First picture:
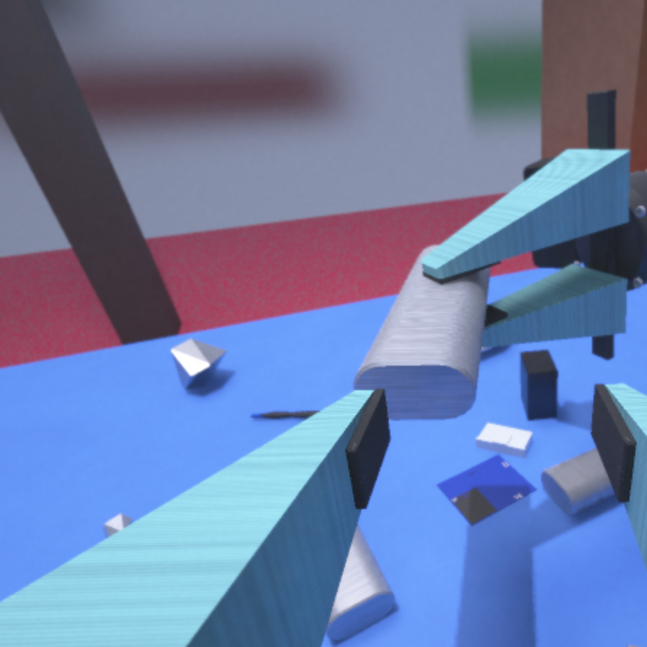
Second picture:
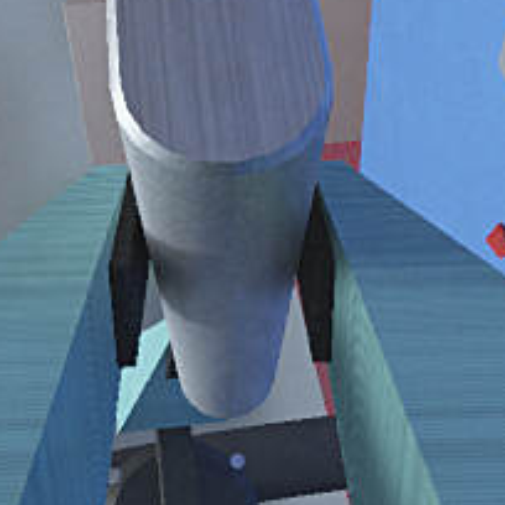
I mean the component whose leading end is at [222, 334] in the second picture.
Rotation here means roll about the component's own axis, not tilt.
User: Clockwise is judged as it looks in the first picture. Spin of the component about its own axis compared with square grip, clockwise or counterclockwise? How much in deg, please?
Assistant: clockwise, 5°
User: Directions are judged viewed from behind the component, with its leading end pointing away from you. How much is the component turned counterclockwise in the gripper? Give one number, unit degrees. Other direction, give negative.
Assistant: 5
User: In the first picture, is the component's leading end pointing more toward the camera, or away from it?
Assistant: toward
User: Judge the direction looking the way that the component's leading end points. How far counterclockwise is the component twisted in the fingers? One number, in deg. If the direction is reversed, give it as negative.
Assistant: 5
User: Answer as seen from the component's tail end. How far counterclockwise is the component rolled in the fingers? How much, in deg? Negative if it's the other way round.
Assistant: 5
